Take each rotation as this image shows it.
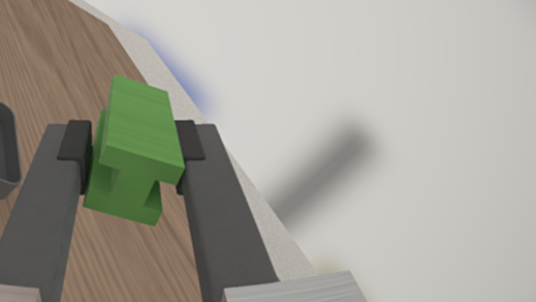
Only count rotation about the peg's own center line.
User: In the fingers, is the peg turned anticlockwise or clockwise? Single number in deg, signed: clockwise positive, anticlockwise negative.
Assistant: 20
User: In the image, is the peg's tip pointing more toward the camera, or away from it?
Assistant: Away
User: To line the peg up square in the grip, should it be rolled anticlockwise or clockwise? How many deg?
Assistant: Anticlockwise, 20 deg
